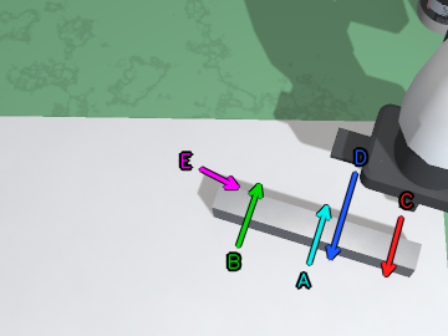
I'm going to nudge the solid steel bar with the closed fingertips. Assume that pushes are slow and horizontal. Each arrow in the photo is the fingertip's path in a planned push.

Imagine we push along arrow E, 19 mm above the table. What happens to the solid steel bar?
It slides along with almost no turn.
